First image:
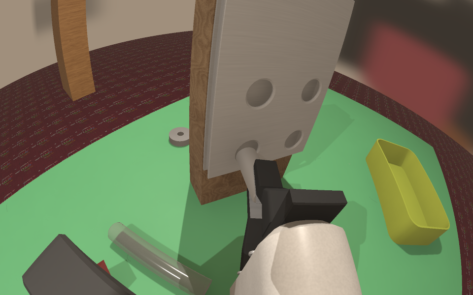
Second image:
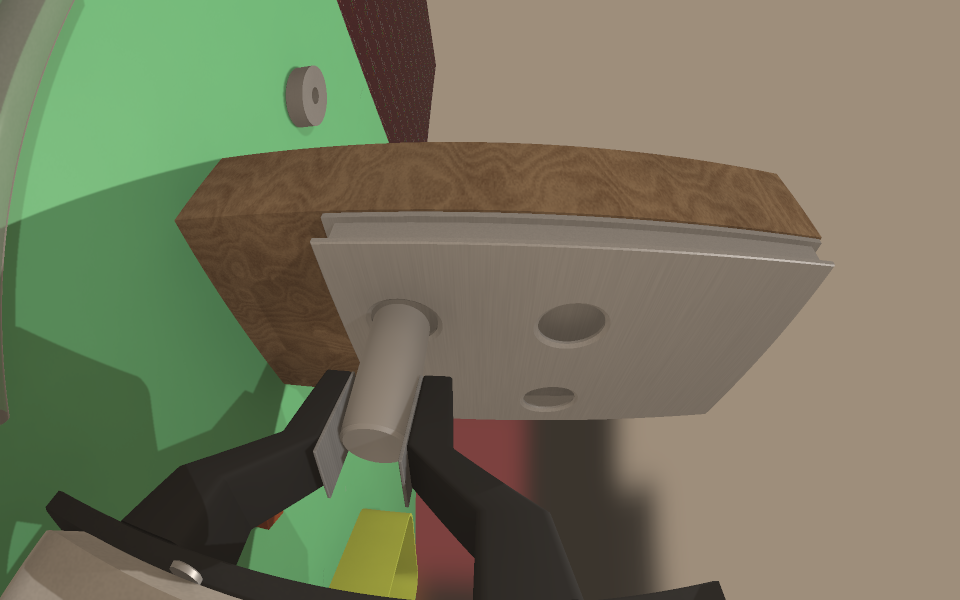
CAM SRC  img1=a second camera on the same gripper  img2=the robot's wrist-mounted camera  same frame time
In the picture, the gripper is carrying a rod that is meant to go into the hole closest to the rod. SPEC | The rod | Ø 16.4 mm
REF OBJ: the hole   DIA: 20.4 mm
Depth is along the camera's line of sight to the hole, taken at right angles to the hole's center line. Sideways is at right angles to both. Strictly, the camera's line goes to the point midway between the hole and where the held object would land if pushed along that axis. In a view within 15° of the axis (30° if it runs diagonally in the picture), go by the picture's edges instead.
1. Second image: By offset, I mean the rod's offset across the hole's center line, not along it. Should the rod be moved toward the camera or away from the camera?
away from the camera
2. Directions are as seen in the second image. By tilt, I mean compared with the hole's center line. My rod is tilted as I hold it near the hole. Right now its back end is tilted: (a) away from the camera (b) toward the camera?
b
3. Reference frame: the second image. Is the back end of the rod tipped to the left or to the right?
left
